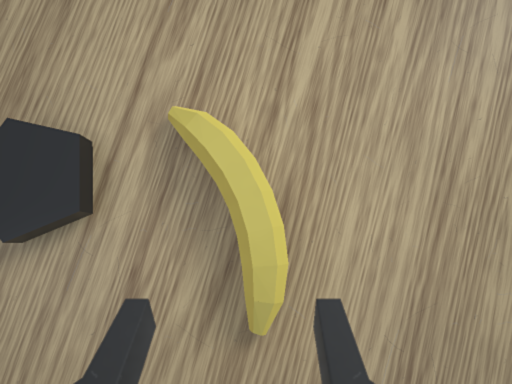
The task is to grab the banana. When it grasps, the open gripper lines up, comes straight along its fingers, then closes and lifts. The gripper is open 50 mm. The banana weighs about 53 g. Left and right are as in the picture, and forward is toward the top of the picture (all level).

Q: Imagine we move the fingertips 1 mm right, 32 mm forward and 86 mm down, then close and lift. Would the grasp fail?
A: No
